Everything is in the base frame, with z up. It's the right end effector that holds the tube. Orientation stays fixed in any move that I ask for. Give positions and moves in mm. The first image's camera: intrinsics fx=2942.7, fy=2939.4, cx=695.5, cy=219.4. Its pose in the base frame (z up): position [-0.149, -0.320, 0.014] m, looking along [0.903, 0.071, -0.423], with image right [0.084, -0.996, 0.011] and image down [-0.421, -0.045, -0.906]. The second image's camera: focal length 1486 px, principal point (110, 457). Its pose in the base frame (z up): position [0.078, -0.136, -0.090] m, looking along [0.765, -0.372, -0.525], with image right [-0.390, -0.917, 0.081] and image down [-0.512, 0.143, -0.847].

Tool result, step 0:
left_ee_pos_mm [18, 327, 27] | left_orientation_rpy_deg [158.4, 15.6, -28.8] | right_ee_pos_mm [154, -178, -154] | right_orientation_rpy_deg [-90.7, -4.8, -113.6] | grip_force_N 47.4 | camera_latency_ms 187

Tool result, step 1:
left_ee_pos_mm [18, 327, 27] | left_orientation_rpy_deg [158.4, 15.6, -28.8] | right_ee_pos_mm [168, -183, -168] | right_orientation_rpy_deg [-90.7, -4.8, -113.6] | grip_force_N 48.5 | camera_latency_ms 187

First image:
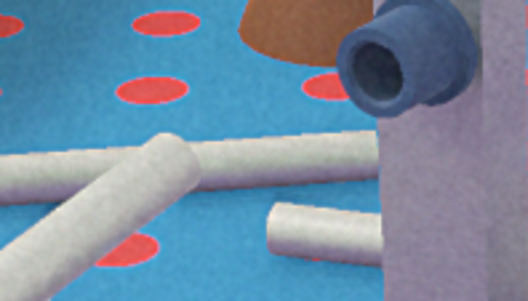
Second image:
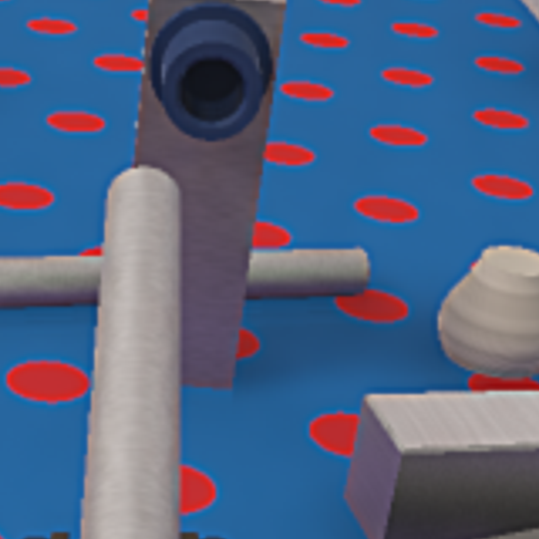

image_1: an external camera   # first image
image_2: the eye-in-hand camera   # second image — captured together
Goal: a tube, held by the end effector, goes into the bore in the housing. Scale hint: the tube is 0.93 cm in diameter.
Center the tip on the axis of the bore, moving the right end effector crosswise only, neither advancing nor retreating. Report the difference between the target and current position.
[-4, -8, 3]
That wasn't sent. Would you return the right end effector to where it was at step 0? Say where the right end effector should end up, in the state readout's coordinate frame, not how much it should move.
[154, -178, -154]
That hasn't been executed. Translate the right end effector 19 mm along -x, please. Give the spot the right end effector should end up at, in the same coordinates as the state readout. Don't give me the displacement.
[149, -183, -168]
